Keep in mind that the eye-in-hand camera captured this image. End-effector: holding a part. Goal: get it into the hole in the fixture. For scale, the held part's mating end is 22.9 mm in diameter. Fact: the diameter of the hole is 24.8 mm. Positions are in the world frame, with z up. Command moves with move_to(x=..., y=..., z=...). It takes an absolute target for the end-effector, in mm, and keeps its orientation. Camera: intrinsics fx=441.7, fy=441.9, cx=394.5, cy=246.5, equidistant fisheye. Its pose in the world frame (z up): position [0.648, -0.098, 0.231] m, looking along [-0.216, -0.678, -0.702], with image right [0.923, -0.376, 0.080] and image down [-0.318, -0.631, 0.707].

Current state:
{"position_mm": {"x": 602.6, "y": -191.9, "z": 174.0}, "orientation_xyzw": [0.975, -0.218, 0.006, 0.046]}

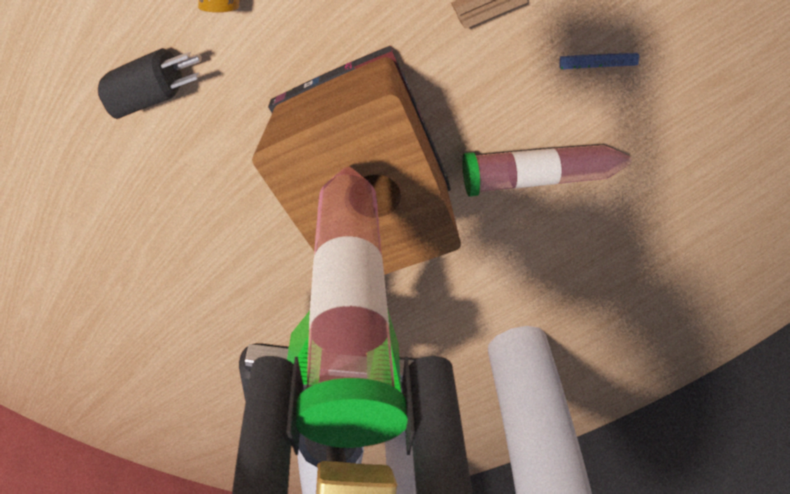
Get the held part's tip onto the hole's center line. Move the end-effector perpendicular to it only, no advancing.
move_to(x=606.0, y=-213.5, z=175.7)
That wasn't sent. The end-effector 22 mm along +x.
move_to(x=624.6, y=-191.9, z=174.0)
